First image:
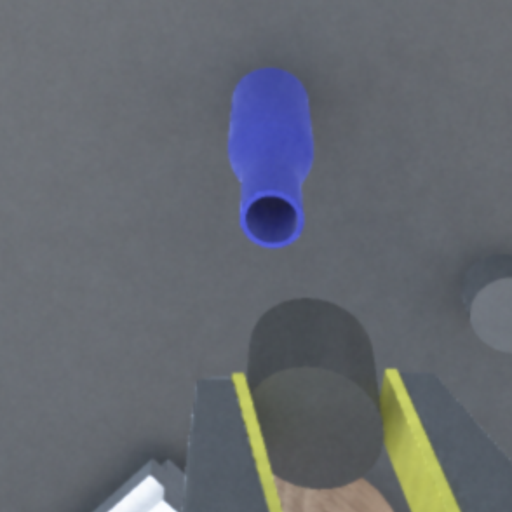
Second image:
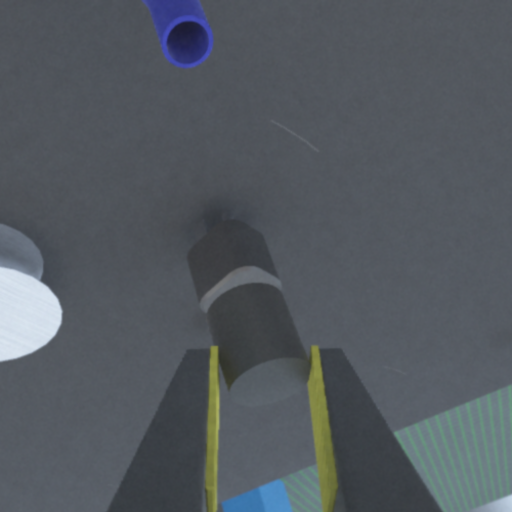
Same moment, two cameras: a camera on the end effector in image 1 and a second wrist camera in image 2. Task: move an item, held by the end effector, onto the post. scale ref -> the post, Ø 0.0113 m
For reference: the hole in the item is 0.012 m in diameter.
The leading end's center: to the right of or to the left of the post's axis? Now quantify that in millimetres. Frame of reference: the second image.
6.4 mm left
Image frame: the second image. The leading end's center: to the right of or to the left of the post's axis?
Left
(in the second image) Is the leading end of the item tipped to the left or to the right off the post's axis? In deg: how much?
1° left
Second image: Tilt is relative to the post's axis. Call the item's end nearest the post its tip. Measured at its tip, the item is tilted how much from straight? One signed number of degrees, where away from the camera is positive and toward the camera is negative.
-2°
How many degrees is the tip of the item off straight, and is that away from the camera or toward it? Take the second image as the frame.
2°, toward the camera
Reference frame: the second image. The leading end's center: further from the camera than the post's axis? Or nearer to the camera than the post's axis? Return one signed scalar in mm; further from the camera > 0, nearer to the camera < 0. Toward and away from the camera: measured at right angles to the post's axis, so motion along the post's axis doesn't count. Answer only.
10.4
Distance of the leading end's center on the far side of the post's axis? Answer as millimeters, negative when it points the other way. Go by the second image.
10.4
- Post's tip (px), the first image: (271, 219)
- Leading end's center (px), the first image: (310, 352)
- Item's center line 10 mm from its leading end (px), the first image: (311, 397)
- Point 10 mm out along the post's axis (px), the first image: (272, 243)
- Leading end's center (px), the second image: (244, 308)
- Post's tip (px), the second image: (187, 43)
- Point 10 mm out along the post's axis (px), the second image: (197, 69)
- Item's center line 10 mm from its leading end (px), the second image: (260, 353)
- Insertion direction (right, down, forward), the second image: [-0.25, -0.83, 0.49]
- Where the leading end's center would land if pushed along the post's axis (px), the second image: (175, 95)
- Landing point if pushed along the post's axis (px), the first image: (295, 160)
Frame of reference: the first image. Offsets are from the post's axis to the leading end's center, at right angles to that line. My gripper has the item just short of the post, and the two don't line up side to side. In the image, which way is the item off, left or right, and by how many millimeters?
Right, 4.7 mm
